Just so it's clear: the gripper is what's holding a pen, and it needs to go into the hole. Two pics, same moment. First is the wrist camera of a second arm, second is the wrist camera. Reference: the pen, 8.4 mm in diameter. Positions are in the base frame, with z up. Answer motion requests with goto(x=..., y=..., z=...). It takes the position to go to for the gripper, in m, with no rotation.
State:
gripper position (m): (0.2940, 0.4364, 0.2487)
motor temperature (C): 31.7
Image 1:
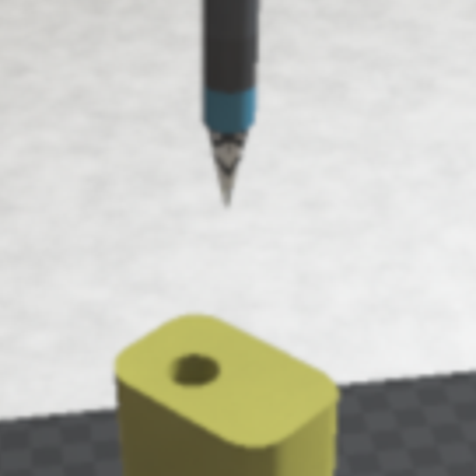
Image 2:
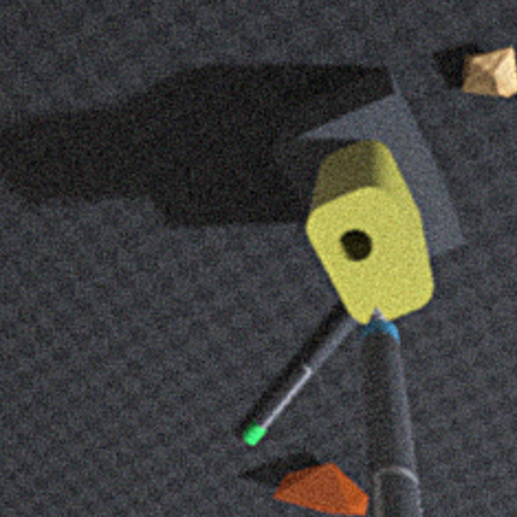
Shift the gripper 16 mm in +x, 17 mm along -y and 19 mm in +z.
goto(x=0.3100, y=0.4194, z=0.2677)
